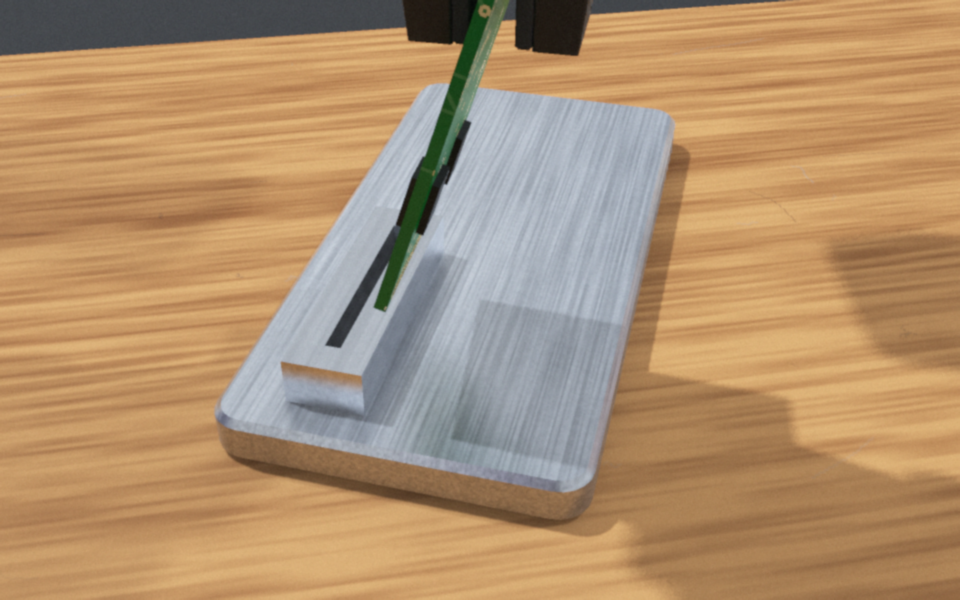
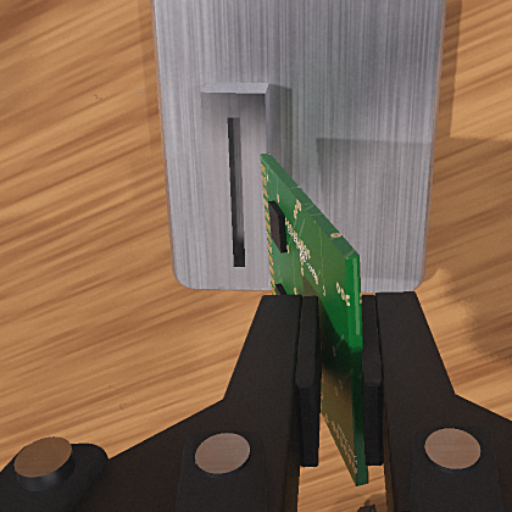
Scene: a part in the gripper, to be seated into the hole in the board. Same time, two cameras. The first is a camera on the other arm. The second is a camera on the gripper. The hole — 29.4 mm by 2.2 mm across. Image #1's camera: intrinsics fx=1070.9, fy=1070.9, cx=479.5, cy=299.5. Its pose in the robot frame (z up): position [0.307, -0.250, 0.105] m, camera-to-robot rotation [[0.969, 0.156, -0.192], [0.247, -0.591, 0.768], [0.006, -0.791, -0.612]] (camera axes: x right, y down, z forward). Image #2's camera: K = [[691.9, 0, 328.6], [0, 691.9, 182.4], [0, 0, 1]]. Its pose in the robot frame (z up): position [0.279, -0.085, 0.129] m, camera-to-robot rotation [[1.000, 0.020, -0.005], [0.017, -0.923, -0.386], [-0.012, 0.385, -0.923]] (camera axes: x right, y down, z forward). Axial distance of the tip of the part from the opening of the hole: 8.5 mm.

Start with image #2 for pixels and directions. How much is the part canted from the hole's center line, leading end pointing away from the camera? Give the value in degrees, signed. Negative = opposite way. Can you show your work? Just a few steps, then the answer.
Leading end at (271, 234)
30 mm back along its center line: (317, 311)
If it were straight, that would be at (250, 337)
The difference has a component of 34.9 px towards the camera
At about 6.43 px/mm, that's 34.9 / 6.43 = 5.4 mm
Its rear end leans asin(5.4 / 30) = 10° that way, so its leading end points away from the camera
So: 10

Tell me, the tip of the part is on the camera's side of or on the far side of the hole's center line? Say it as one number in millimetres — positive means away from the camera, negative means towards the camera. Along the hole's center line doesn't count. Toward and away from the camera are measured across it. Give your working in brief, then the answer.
Image #2: leading end at (271, 234), hole at (236, 195)
Image #1: leading end at (406, 253), hole at (369, 282)
Let g be the gap along the axis, d the offset away from image #2's camera, and s the offset to the right in image #2
s ≈ 7.6 mm
In image #2 it looks 4.5 mm out along the axis: 0.42 g + 0.9 d - 0.06 s = 4.5
In image #1 it looks 3.4 mm out along the axis: 0.8 g - 0.48 d - 0.35 s = 3.4
Solving: g = 8.5 mm, d = 1.5 mm
So: 1.5

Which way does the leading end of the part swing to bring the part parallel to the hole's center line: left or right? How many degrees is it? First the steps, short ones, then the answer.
Leading end at (271, 234)
30 mm back along its center line: (317, 311)
If it were straight, that would be at (250, 337)
The difference has a component of 57.9 px right
At about 7.57 px/mm, that's 57.9 / 7.57 = 7.6 mm
Its rear end leans asin(7.6 / 30) = 15° that way, so its leading end points left
So: 15 deg right

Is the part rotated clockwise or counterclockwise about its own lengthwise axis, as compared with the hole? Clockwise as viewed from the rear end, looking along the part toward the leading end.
counterclockwise

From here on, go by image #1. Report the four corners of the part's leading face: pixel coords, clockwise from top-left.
(425, 202), (435, 207), (385, 313), (372, 308)

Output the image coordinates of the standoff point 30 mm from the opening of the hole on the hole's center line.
(355, 89)

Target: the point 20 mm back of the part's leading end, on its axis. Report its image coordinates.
(452, 124)

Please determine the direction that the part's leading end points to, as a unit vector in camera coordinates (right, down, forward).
[-0.32, 0.77, 0.55]

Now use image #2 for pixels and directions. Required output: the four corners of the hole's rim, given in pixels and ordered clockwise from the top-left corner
(227, 117), (240, 117), (245, 266), (233, 266)

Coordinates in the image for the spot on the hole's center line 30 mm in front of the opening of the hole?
(207, 281)

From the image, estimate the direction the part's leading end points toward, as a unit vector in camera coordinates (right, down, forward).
[-0.28, -0.27, 0.92]

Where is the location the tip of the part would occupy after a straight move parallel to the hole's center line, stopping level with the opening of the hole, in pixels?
(275, 213)

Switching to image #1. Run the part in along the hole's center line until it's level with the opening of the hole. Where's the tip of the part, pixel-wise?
(408, 303)

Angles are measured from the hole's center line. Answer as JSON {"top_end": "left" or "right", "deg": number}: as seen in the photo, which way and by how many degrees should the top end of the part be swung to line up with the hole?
{"top_end": "left", "deg": 18}

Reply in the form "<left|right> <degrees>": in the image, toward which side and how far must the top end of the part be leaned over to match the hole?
left 18
